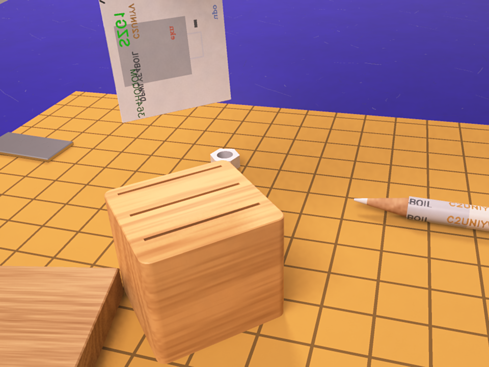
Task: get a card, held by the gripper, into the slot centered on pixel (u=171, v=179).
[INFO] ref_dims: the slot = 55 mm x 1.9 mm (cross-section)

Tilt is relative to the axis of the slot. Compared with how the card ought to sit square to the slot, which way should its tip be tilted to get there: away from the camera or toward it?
Away from the camera
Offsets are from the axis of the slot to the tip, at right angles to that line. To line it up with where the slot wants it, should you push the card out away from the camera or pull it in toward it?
Pull in
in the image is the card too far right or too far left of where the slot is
too far right
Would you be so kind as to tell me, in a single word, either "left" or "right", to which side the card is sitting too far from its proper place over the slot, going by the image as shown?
right
